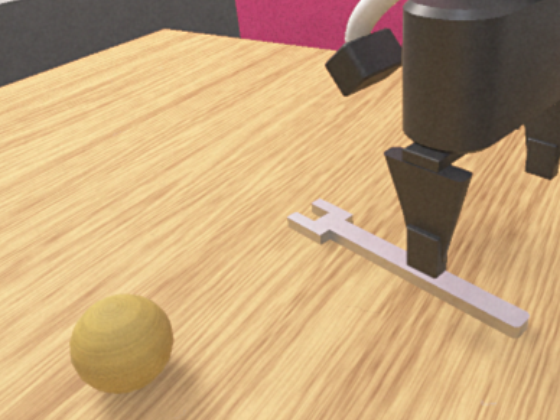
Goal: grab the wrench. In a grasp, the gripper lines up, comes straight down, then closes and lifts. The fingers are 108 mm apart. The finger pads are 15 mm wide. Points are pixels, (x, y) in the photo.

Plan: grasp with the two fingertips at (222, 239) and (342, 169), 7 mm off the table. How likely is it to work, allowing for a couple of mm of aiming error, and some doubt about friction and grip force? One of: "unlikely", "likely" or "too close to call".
unlikely
